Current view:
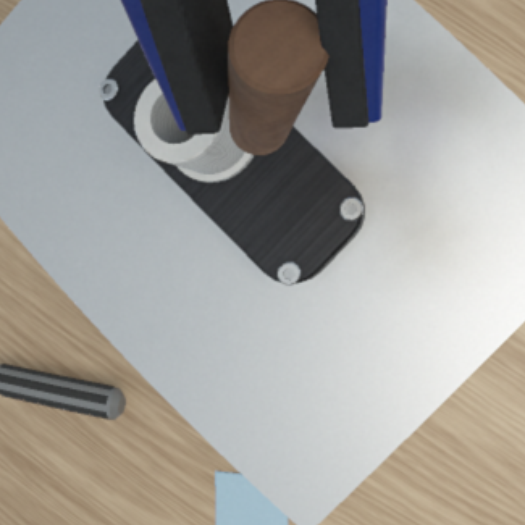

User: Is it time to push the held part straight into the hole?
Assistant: No. Tilt the held part's rear end 15 degrees to the left, pivoting on its tip. Move the held part 24.8 mm to the left and 6.1 mm toward the top of the picture. Then push it straight in.

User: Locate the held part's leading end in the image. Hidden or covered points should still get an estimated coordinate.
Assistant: (259, 125)

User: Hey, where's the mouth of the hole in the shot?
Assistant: (176, 115)

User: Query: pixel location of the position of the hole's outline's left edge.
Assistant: (150, 117)

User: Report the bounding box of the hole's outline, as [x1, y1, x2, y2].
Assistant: [150, 87, 204, 144]

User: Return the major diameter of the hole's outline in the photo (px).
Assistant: 59

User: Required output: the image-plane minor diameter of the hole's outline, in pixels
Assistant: 52

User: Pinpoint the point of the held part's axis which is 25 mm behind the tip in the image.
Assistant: (264, 105)

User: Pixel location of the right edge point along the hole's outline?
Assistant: (204, 113)

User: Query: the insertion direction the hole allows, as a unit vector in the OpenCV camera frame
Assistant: [-0.03, -0.09, 1.00]

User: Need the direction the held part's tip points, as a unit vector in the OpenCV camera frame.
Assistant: [-0.29, -0.10, 0.95]

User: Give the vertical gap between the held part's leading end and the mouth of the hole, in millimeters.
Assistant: 12.3

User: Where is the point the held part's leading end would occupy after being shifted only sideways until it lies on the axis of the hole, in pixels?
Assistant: (160, 106)

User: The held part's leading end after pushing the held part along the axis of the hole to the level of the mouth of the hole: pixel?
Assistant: (270, 134)
